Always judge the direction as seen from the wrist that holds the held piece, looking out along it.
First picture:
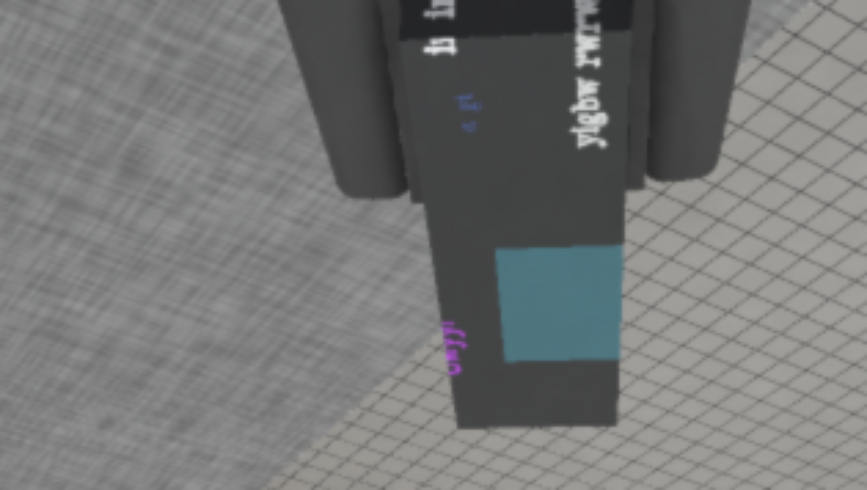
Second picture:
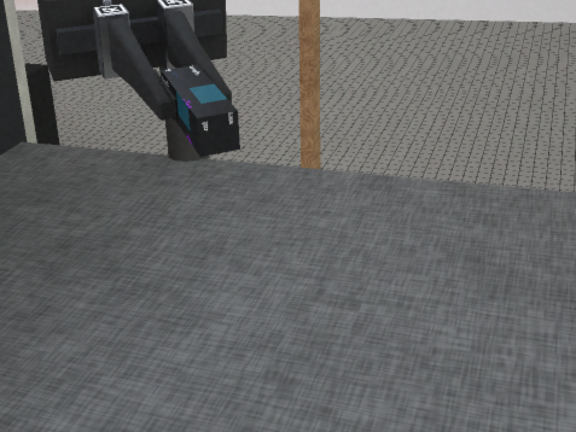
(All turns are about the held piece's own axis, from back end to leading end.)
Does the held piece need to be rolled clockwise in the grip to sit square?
No
